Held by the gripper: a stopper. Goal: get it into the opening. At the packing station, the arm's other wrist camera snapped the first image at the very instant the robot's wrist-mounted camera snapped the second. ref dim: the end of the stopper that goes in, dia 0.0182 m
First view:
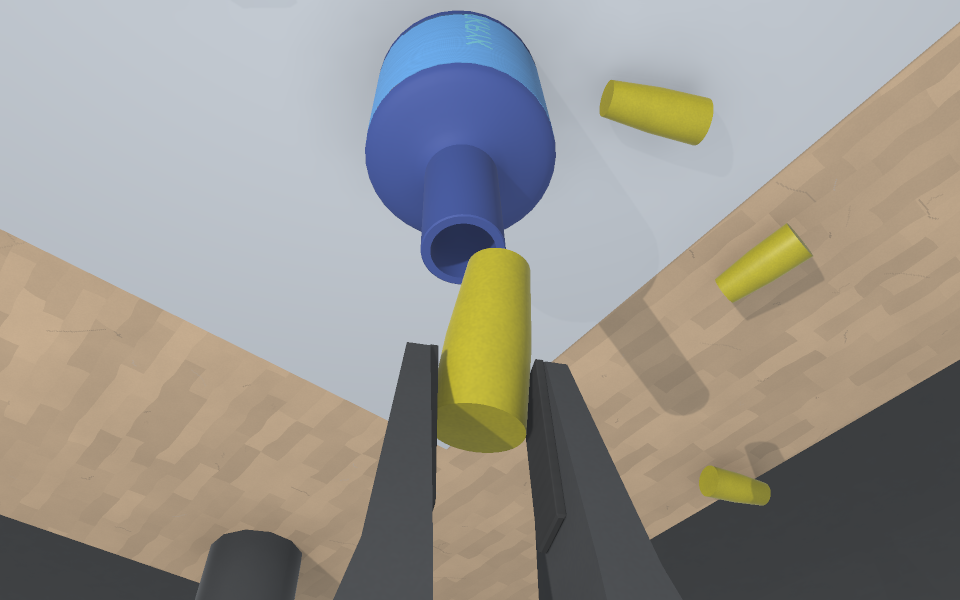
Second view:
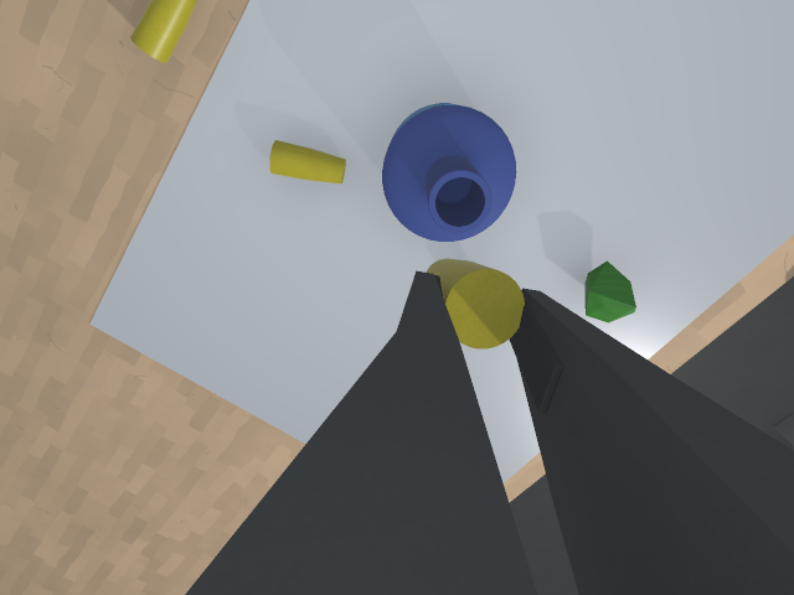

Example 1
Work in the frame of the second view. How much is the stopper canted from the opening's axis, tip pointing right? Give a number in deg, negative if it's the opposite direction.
-12

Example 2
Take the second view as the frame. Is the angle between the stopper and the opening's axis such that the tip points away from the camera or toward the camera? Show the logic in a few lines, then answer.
Tip at (446, 280)
30 mm back along its center line: (472, 300)
If it were straight, that would be at (454, 324)
The difference has a component of 16.6 px toward the camera
At about 3.43 px/mm, that's 16.6 / 3.43 = 4.8 mm
Its tail end leans asin(4.8 / 30) = 9° that way, so its tip points away from the camera
Answer: Away

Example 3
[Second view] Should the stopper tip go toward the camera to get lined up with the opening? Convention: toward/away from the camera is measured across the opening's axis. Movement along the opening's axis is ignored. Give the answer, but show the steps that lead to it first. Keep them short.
The second view: tip at (446, 280), opening at (460, 202)
The first view: tip at (498, 269), opening at (463, 251)
Let g be the gap along the axis, d the offset away from the second view's camera, and s the offset to the right in the second view
s ≈ -12.3 mm
In the second view it looks 20.5 mm out along the axis: 0.24 g + 0.96 d + 0.14 s = 20.5
In the first view it looks 4.3 mm out along the axis: 0.57 g - 0.79 d + 0.21 s = 4.3
Solving: g = 32.8 mm, d = 14.9 mm
Answer: Yes

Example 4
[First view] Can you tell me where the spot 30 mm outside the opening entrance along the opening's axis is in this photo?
(465, 321)

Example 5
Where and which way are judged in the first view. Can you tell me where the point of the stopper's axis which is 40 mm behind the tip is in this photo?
(476, 424)

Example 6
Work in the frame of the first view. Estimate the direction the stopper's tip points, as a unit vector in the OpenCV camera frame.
[0.12, -0.77, 0.62]

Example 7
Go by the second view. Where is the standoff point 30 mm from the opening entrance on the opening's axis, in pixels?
(469, 223)

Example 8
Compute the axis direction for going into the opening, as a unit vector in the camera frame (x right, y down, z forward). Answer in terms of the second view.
[0.03, -0.42, 0.91]

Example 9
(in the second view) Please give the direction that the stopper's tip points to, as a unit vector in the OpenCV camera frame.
[-0.12, -0.20, 0.97]

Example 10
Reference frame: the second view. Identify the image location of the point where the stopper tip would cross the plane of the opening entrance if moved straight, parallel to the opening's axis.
(439, 248)

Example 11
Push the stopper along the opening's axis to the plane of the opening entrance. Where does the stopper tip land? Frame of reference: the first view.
(492, 195)

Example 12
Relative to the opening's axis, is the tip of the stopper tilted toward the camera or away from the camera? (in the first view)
Toward

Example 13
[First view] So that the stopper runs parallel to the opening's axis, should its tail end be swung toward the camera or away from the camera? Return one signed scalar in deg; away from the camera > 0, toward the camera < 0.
-12
